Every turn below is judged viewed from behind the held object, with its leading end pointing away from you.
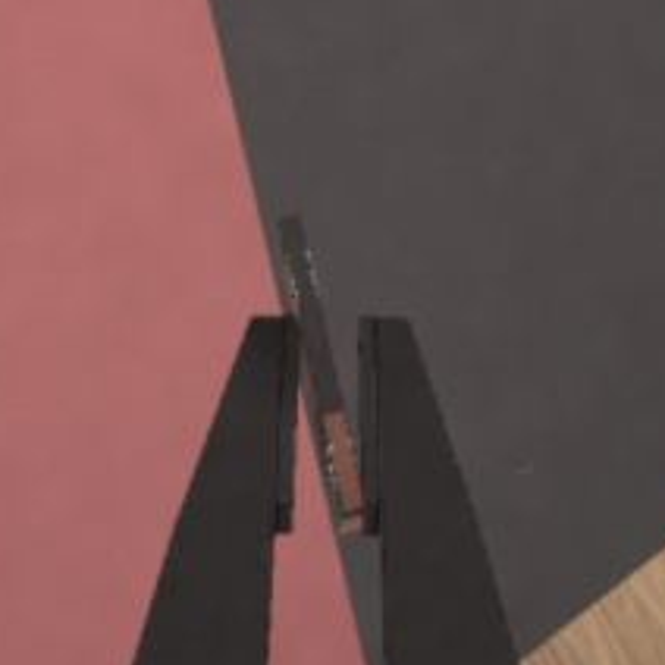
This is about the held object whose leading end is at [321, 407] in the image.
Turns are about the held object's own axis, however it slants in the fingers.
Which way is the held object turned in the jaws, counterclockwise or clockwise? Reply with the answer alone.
Counterclockwise
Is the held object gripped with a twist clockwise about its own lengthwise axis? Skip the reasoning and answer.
No
